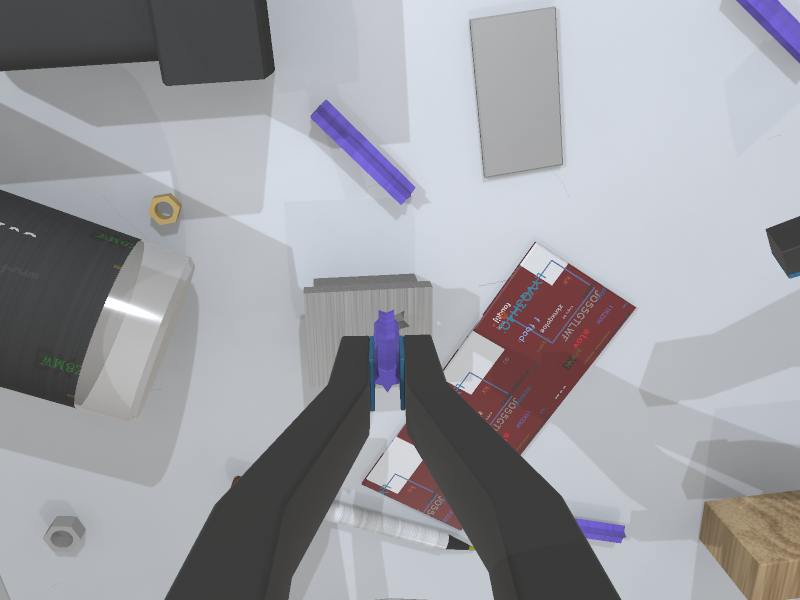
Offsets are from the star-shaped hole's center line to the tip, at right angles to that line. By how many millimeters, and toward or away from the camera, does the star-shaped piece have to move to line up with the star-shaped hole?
6 mm away from the camera.
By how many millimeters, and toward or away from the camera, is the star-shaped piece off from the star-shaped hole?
6 mm toward the camera.
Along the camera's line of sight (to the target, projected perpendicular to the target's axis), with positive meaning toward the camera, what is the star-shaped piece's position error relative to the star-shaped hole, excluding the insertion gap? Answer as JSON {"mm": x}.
{"mm": 6}
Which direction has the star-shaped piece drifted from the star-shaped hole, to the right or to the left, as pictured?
It has drifted to the left.
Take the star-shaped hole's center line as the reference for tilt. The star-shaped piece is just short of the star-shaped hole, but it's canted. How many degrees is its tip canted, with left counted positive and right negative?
-6°
